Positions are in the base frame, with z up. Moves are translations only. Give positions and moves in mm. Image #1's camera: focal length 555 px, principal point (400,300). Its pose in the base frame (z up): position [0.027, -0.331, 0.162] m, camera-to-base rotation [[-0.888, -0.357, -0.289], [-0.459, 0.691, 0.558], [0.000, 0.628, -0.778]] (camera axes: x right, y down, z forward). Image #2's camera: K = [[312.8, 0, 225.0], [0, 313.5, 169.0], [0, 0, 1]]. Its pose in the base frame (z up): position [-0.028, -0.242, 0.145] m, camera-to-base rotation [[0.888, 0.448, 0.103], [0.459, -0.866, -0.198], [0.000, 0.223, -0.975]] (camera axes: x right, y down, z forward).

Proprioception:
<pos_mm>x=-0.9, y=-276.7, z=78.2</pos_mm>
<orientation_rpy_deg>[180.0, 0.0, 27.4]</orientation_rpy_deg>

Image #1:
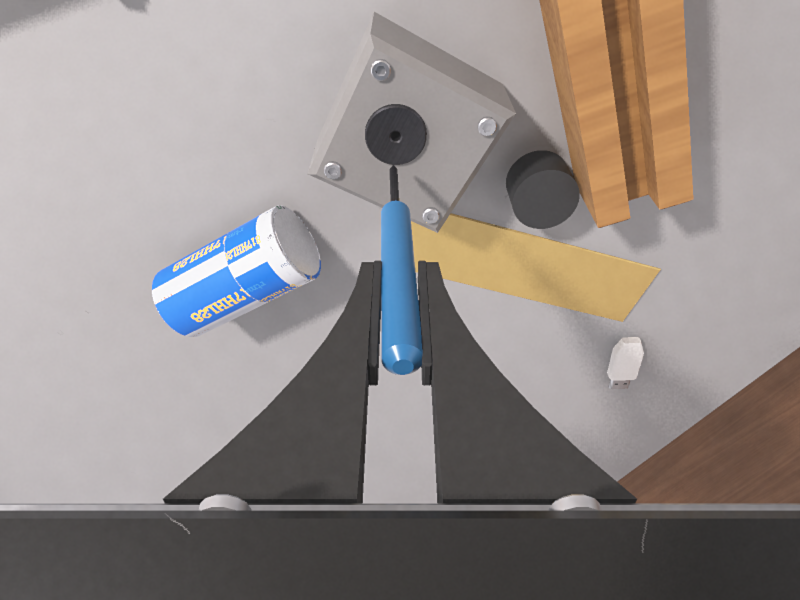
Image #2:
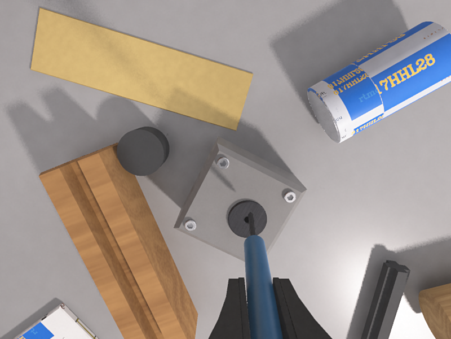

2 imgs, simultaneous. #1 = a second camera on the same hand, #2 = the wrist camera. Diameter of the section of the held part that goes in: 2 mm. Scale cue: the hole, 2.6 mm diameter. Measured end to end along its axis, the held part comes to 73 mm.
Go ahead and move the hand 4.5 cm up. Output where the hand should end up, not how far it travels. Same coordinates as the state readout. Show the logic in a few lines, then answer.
Now at x=-0.9, y=-276.7, z=78.2
Move by x=0.0, y=0.0, z=45.0
x: -0.9 + 0.0 = -0.9
y: -276.7 + 0.0 = -276.7
z: 78.2 + 45.0 = 123.2
Final answer: x=-0.9, y=-276.7, z=123.2

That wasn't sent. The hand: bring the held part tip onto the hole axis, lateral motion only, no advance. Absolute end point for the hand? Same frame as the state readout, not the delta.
x=1.0, y=-281.8, z=78.2
